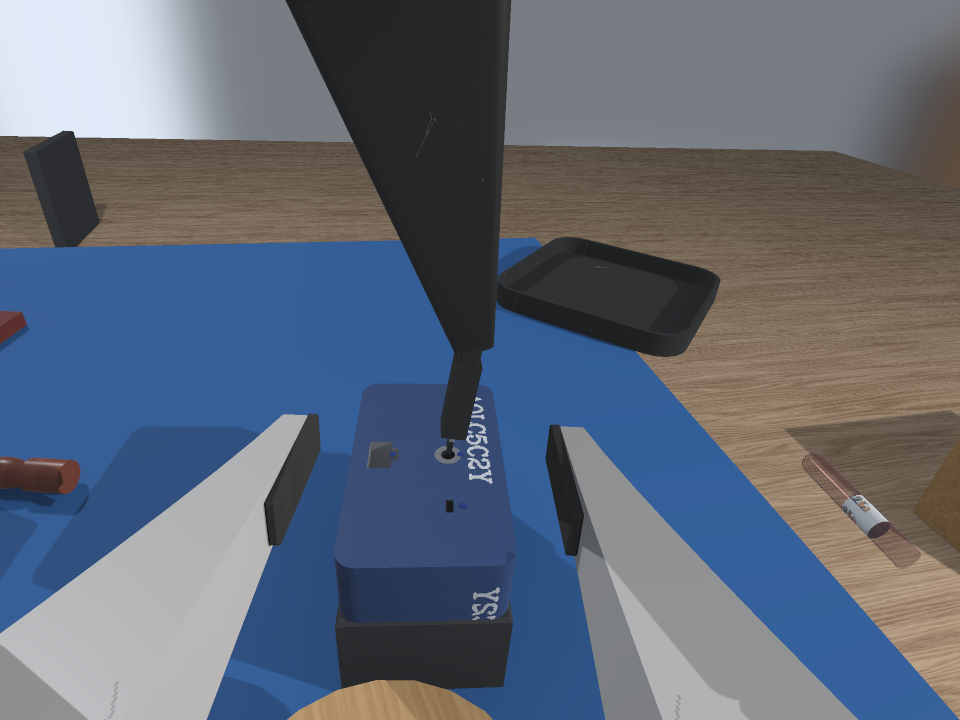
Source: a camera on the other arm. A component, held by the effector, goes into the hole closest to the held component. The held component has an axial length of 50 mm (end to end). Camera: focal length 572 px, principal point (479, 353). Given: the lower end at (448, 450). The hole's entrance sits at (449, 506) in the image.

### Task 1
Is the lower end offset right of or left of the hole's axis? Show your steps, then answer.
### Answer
Lower end at (448, 450), hole at (449, 506)
Gap along the axis ≈ 20.5 mm
Pushed straight in, it lands at (445, 504)
Its miss has a component of 3.8 px left
Scale that way ≈ 3.42 px/mm
Offset = 3.8 / 3.42 = 1.1 mm
Answer: left
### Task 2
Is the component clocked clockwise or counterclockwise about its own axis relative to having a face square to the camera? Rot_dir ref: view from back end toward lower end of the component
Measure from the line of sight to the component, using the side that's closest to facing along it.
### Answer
counterclockwise
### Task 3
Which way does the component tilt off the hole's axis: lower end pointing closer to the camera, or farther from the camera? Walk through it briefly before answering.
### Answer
Lower end at (448, 450)
30 mm back along its center line: (468, 356)
If it were straight, that would be at (452, 358)
The difference has a component of 3.3 px farther from the camera
At about 2.1 px/mm, that's 3.3 / 2.1 = 1.6 mm
Its back end leans asin(1.6 / 30) = 3° that way, so its lower end points closer to the camera
Answer: closer
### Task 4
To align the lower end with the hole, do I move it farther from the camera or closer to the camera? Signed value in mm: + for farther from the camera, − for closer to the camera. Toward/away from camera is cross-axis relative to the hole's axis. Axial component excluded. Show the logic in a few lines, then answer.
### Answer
Lower end at (448, 450), hole at (449, 506)
Gap along the axis ≈ 20.5 mm
Pushed straight in, it lands at (445, 504)
Its miss has a component of 1.5 px farther from the camera
Scale that way ≈ 2.55 px/mm
Offset = 1.5 / 2.55 = 0.6 mm
Answer: -0.6
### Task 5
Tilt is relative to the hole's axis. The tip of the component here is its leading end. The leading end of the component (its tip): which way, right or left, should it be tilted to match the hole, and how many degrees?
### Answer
Right, 8°
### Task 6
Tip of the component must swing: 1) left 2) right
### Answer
2
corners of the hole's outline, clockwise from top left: (446, 500), (452, 500), (453, 511), (446, 512)
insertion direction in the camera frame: [-0.06, 0.85, 0.52]
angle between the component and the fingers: 21°
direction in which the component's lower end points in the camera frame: [-0.20, 0.87, 0.46]
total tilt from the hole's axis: 8°
